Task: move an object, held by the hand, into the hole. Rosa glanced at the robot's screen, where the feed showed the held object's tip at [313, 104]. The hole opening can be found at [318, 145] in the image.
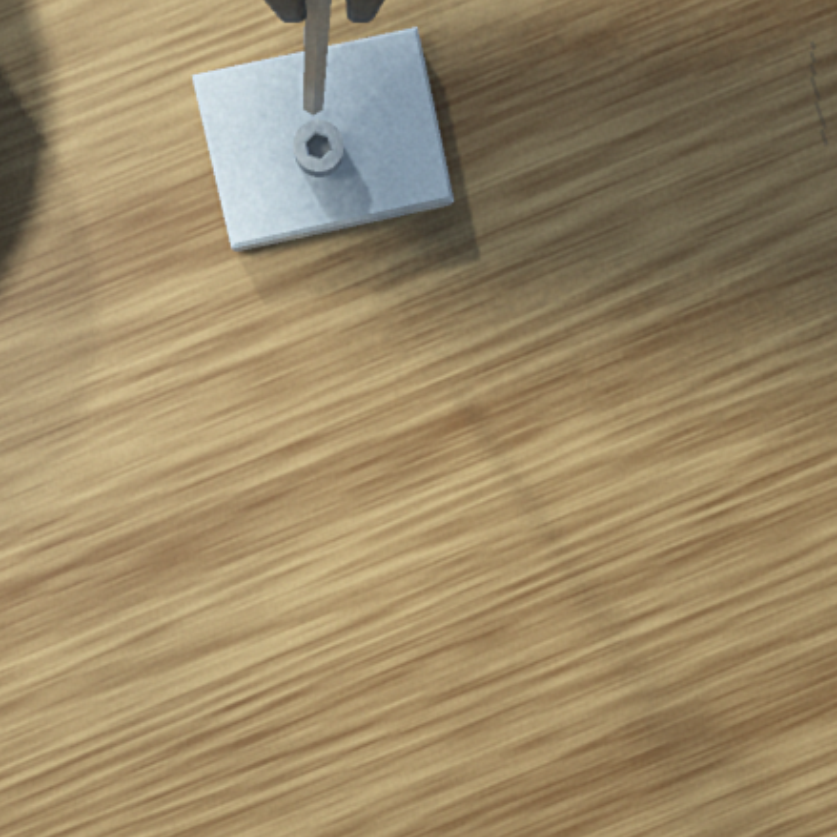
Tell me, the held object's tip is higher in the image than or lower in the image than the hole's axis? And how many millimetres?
higher, 3 mm
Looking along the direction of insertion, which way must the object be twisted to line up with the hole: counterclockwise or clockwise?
counterclockwise
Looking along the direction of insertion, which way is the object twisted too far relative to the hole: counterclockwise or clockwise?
clockwise
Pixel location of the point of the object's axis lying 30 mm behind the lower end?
[317, 17]
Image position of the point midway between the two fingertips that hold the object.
[327, 5]
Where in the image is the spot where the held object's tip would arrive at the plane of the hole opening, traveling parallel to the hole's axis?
[315, 129]
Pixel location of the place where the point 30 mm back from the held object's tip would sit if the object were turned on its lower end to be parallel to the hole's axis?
[306, 40]
